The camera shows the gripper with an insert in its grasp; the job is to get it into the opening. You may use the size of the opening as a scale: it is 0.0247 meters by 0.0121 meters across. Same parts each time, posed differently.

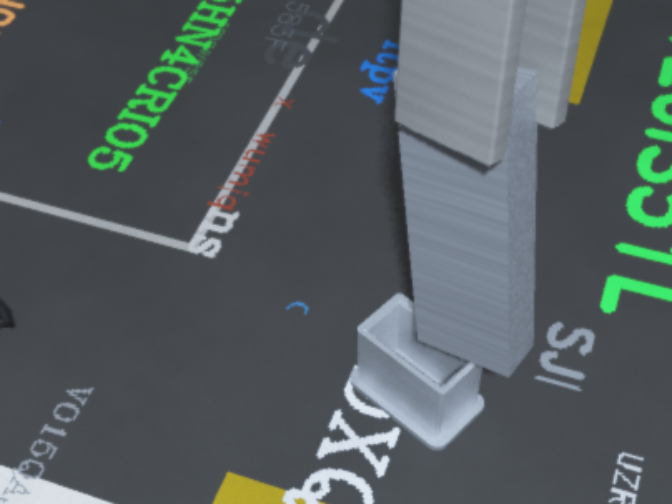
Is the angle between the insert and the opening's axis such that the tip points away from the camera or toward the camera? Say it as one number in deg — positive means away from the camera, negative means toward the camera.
-8
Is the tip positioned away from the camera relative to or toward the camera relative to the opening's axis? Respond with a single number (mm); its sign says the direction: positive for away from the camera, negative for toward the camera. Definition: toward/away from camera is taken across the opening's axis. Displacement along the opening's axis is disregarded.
-9
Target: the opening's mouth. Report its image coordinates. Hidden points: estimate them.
[420, 341]
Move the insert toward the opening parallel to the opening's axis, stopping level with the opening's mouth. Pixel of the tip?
[469, 378]
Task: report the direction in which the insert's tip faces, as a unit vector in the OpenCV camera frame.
[0.12, 0.73, 0.68]
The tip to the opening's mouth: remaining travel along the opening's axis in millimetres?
15 mm

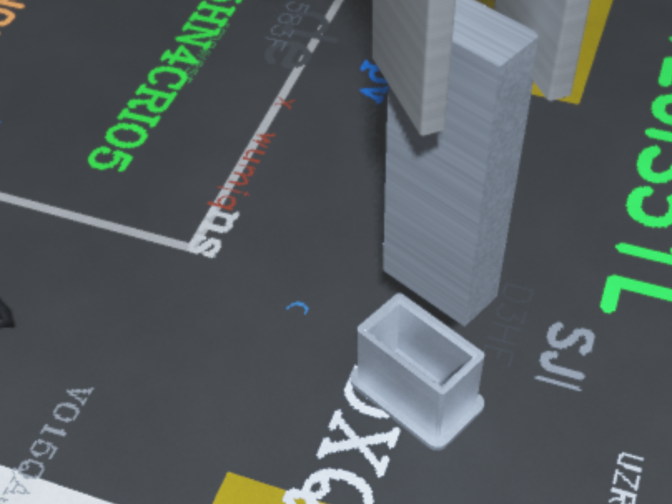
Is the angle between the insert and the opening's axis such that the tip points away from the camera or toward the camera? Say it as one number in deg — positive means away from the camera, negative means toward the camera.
0
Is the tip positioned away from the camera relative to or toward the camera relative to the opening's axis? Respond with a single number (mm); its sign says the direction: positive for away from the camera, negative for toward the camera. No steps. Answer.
-3
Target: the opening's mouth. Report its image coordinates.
[420, 341]
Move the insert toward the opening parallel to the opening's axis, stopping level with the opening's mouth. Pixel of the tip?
[432, 351]
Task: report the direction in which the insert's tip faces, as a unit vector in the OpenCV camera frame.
[0.02, 0.62, 0.79]
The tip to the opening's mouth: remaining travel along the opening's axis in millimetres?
27 mm

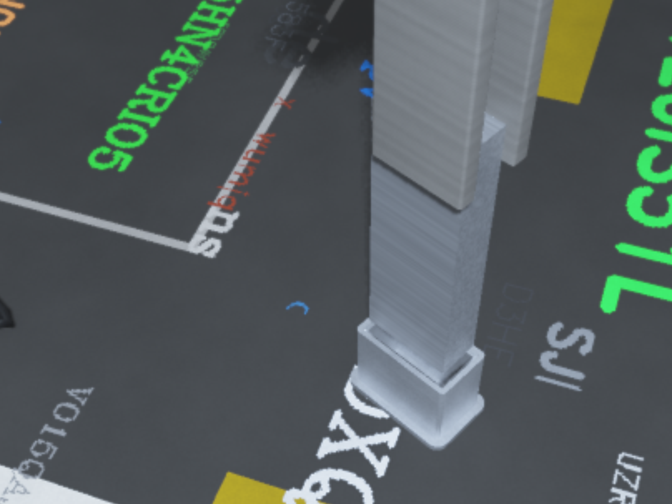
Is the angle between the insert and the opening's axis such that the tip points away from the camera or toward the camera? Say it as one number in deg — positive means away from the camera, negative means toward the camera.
0
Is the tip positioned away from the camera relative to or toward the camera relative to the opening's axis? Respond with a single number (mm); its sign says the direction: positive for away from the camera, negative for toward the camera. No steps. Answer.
0
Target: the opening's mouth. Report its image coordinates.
[420, 341]
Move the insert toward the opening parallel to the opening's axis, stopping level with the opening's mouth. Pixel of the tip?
[420, 341]
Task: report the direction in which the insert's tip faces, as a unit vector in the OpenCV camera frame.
[0.02, 0.62, 0.79]
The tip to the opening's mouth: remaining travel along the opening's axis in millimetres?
4 mm

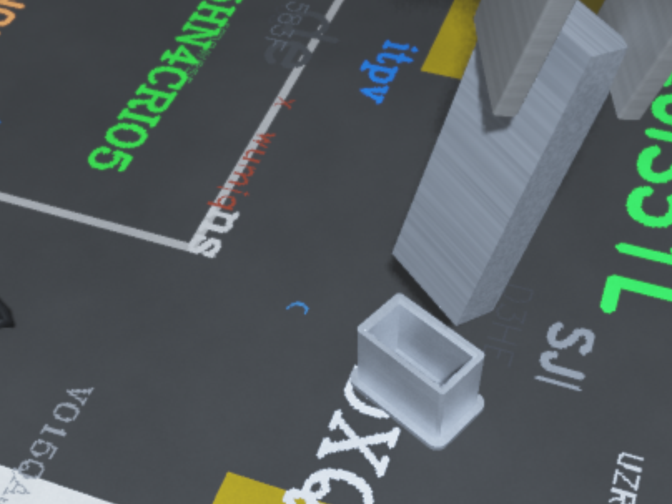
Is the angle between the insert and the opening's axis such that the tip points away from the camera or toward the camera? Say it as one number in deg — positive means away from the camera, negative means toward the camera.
-7
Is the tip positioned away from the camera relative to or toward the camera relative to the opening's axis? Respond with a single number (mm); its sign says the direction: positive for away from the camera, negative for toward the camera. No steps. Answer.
-1
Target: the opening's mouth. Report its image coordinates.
[420, 341]
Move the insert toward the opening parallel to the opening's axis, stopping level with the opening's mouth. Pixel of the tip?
[435, 346]
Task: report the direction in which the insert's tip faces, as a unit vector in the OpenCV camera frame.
[-0.23, 0.66, 0.71]
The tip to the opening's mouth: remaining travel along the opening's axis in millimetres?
26 mm

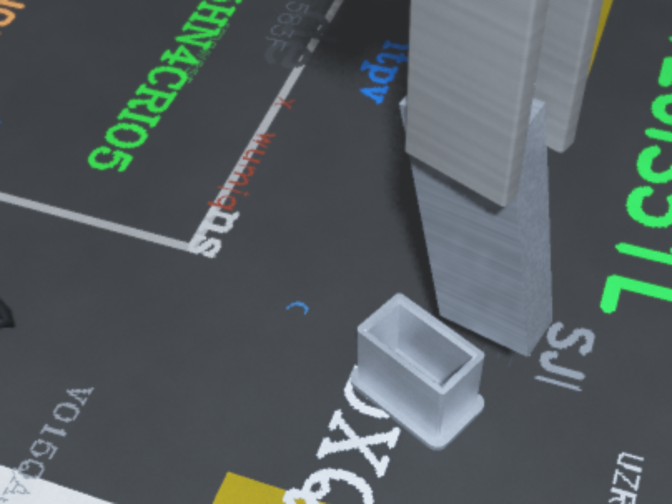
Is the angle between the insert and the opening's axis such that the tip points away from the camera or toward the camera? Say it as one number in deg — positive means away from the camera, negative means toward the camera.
+5
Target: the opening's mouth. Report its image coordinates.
[420, 341]
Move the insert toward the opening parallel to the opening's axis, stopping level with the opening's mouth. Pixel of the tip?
[490, 348]
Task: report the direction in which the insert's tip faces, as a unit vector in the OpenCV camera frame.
[0.19, 0.56, 0.81]
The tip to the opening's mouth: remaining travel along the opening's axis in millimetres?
13 mm

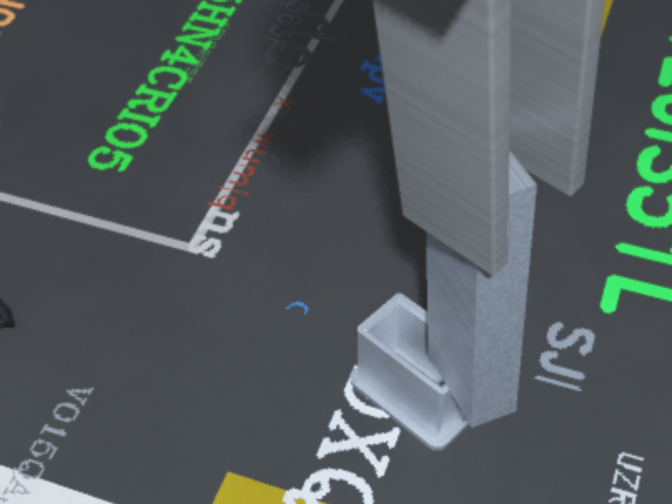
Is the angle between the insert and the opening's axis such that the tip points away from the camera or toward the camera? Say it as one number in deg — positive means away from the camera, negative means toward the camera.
-2
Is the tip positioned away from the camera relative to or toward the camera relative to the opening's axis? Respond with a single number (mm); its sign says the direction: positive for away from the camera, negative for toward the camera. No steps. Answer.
-11
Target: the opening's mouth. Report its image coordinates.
[420, 341]
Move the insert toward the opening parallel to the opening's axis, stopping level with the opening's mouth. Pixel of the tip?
[470, 384]
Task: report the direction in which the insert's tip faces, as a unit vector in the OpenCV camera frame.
[0.08, 0.66, 0.75]
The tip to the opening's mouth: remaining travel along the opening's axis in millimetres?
1 mm

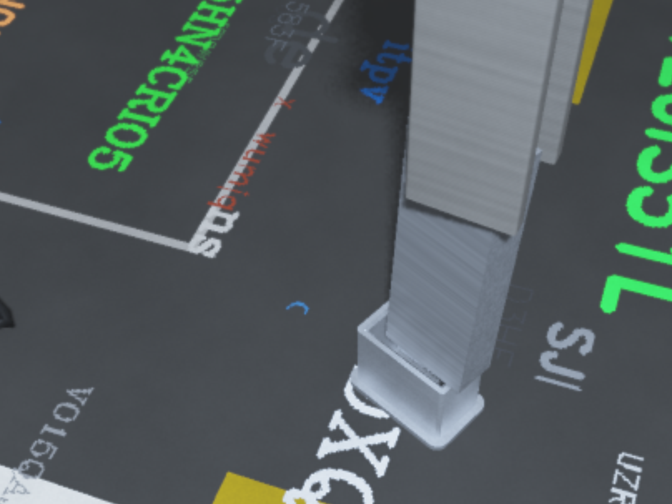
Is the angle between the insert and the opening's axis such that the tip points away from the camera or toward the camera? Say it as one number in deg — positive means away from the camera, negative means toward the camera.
-1
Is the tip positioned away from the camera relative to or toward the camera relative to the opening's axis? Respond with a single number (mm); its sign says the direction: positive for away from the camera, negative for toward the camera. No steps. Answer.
-3
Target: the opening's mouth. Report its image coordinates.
[420, 341]
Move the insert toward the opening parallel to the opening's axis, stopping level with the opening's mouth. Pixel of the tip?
[436, 354]
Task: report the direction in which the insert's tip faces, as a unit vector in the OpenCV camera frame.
[-0.02, 0.62, 0.78]
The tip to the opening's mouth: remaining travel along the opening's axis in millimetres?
1 mm

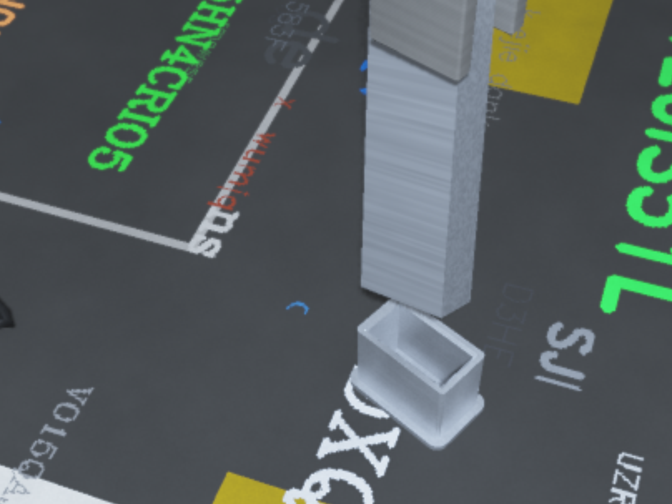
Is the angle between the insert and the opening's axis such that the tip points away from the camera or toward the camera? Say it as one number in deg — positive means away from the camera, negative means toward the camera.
-25
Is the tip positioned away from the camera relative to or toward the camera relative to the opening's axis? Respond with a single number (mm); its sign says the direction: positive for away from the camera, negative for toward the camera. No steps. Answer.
+2
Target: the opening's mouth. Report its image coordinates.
[420, 341]
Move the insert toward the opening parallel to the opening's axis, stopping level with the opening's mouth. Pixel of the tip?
[412, 333]
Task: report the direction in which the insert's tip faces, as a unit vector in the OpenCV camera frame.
[-0.01, 0.89, 0.45]
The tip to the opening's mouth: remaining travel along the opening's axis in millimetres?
16 mm
